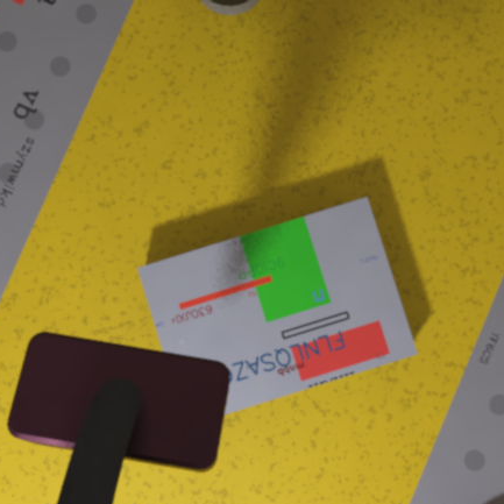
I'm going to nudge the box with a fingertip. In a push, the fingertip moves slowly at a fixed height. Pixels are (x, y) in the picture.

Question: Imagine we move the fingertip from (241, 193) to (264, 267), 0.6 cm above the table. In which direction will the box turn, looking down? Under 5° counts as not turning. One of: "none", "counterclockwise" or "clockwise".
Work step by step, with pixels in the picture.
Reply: In the picture, it goes mostly down.
The center of mass is at (276, 310).
The push's line passes through the center of mass.
Pushing down, through the center of mass, slides it with almost no turn.
Answer: none
